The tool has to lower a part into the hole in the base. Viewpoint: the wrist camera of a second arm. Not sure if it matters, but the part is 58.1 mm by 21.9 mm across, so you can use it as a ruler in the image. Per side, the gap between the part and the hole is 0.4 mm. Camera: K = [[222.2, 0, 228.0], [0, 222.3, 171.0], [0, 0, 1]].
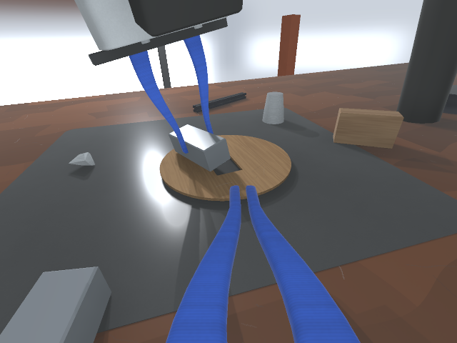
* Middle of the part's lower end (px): [201, 155]
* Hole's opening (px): [218, 157]
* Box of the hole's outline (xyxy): [198, 143, 242, 175]
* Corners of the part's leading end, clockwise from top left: [176, 151], [193, 142], [229, 159], [210, 171]
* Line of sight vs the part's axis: 61 deg
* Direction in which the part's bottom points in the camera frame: [0.21, 0.79, 0.58]
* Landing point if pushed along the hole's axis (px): [201, 159]
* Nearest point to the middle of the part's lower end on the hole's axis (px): [218, 153]
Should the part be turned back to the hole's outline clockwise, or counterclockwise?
clockwise
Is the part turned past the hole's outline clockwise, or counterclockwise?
counterclockwise
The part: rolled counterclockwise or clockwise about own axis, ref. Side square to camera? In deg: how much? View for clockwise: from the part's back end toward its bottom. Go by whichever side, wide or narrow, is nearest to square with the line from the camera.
Counterclockwise, 26 deg
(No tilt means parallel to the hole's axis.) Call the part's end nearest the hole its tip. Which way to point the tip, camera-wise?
Toward the camera.
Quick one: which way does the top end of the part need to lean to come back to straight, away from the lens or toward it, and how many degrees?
Away from the lens, 4°
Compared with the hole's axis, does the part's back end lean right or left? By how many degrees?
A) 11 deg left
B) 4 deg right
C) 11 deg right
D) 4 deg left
A
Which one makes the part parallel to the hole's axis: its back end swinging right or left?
Right
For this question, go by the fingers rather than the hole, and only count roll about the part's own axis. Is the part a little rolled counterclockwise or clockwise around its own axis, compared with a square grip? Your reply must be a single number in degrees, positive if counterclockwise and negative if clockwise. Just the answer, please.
+8
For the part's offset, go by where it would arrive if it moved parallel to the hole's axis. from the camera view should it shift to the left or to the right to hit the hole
to the right
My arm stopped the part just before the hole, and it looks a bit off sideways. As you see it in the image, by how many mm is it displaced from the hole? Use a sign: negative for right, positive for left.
+15 mm
